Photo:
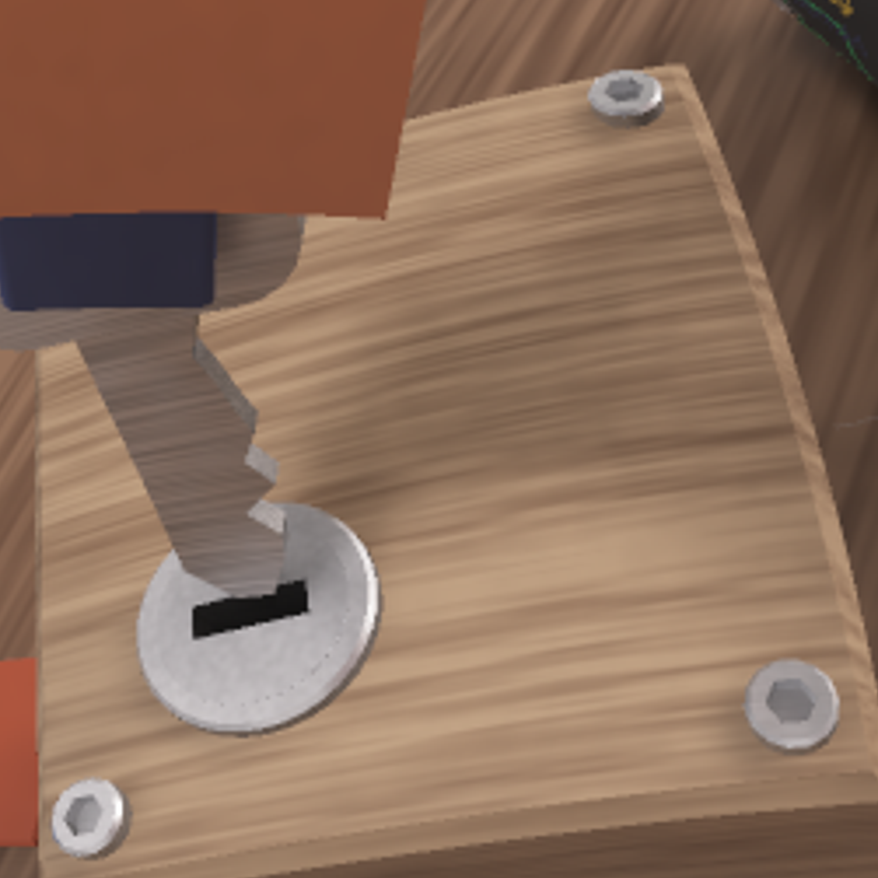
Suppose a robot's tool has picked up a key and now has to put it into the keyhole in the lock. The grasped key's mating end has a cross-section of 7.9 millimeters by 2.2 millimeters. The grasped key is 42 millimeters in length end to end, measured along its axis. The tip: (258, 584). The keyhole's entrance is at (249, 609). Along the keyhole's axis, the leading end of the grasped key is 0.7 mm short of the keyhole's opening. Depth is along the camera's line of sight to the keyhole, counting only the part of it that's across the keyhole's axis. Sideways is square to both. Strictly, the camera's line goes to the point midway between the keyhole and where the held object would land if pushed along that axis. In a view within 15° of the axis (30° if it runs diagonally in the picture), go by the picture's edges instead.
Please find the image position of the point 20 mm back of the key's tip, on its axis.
(155, 342)

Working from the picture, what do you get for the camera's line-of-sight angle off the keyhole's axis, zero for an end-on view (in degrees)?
35°

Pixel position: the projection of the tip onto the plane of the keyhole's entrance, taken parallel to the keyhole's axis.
(262, 589)

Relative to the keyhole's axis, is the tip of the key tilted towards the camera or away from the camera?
towards

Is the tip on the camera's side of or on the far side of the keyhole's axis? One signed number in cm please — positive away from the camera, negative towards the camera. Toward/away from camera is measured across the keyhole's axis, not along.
0.1

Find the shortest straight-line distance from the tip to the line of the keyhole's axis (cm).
0.2 cm
